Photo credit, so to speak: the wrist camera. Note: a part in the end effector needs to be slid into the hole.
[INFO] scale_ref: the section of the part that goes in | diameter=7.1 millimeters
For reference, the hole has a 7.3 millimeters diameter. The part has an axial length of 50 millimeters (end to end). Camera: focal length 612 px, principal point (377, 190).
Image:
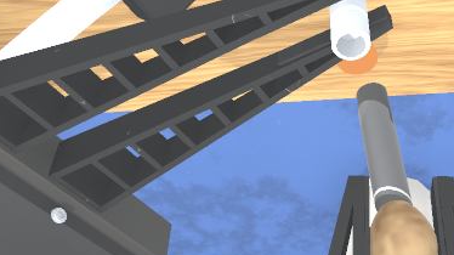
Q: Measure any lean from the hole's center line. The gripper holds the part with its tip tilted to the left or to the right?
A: The tip is tilted to the left.
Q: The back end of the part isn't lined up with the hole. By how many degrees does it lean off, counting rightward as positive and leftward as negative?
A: +4°
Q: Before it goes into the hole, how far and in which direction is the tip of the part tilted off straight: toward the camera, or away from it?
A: 6° toward the camera
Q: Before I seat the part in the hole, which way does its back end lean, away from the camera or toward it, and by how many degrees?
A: Away from the camera, by 6 degrees.
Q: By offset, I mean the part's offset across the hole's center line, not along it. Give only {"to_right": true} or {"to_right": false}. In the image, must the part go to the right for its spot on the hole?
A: {"to_right": false}
